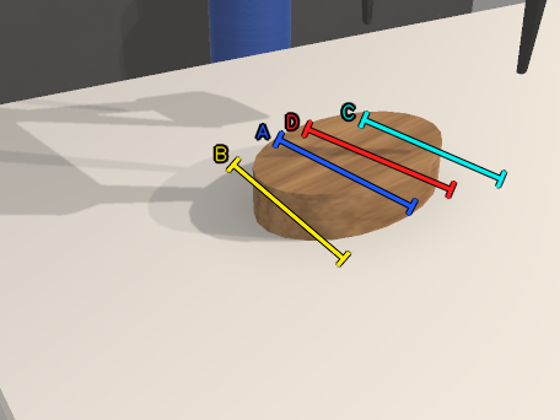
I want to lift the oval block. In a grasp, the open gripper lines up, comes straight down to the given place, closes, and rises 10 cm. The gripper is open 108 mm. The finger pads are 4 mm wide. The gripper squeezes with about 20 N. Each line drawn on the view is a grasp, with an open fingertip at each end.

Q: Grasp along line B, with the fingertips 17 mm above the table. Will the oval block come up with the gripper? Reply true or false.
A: false
